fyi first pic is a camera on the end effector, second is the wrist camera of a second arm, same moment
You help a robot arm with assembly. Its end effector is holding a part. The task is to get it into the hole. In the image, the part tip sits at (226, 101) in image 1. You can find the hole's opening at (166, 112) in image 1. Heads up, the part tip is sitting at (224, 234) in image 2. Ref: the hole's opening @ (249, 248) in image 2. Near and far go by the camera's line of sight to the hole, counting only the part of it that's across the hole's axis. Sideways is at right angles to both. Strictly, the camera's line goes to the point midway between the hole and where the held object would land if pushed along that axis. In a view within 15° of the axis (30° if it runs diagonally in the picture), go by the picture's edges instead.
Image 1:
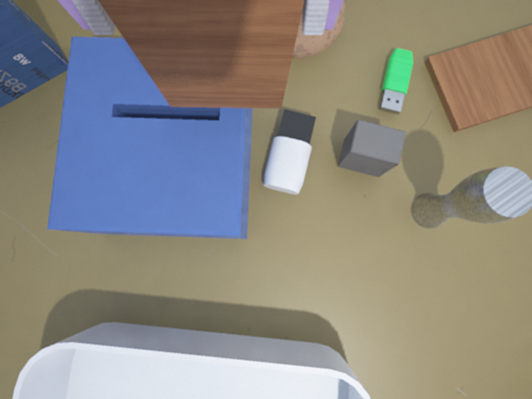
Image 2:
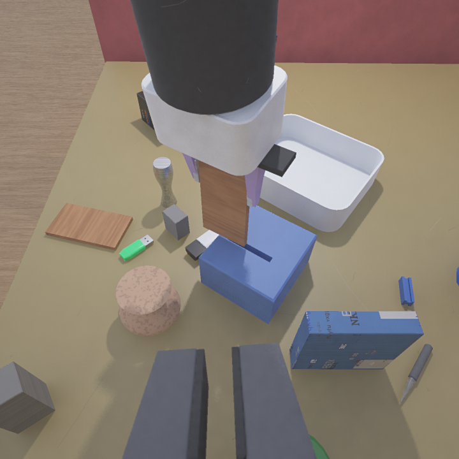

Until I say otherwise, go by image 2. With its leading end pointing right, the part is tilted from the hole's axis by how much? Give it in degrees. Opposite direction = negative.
1
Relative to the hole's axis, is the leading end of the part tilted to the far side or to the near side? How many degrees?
near side, 4°
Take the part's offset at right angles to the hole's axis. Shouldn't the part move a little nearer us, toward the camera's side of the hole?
Yes
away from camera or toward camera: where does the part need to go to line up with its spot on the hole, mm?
toward camera, 11.1 mm
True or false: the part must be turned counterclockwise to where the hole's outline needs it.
False
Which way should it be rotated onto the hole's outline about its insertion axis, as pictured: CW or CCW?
CW
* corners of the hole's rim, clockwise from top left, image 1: (113, 103), (220, 107), (219, 120), (111, 117)
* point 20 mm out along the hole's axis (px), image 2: (251, 236)
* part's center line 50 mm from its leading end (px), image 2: (224, 198)
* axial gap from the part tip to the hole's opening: 5.2 mm
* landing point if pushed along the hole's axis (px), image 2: (224, 238)
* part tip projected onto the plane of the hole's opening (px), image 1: (227, 106)
